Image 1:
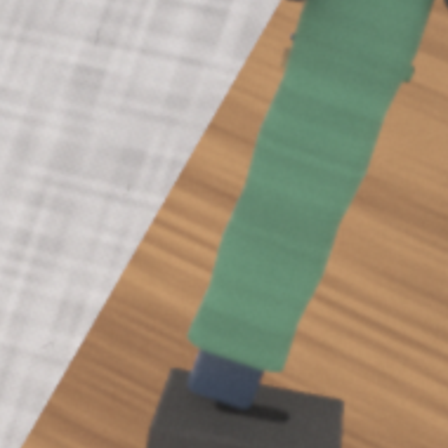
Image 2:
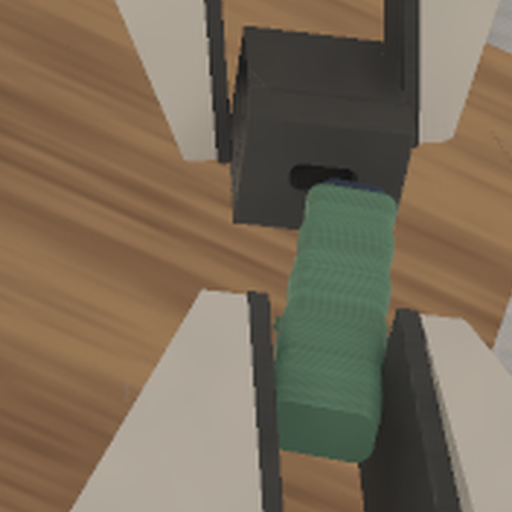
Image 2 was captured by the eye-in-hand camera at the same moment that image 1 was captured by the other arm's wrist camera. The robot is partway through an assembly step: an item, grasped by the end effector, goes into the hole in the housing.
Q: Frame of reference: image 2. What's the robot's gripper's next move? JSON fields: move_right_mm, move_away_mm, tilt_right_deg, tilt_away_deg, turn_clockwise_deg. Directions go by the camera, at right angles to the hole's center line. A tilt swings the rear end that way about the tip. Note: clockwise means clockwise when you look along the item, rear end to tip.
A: {"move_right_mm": -2.7, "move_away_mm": -1.6, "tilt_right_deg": 8, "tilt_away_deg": 7, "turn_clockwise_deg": 1}

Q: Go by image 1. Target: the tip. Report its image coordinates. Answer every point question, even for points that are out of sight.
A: [218, 394]

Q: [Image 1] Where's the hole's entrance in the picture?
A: [251, 410]

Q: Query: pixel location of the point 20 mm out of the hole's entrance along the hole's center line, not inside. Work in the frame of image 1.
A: [298, 182]

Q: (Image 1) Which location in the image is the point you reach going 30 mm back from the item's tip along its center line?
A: [351, 51]

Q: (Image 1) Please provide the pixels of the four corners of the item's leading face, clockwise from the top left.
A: [188, 378], [251, 399], [249, 411], [185, 389]

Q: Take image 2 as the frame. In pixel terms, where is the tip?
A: [353, 191]

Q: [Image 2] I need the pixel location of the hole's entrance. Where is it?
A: [323, 179]

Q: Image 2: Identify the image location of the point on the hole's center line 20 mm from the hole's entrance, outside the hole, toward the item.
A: [340, 286]

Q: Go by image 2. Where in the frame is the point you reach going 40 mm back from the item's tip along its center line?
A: [323, 398]

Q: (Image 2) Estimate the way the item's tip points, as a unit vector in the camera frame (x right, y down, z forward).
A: [0.17, -0.46, 0.87]

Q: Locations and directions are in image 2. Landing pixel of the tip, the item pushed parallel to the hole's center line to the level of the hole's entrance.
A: [353, 188]

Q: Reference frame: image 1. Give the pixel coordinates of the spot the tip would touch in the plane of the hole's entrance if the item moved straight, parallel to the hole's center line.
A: [217, 401]

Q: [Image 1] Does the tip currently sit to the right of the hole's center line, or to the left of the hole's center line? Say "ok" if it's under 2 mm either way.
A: left
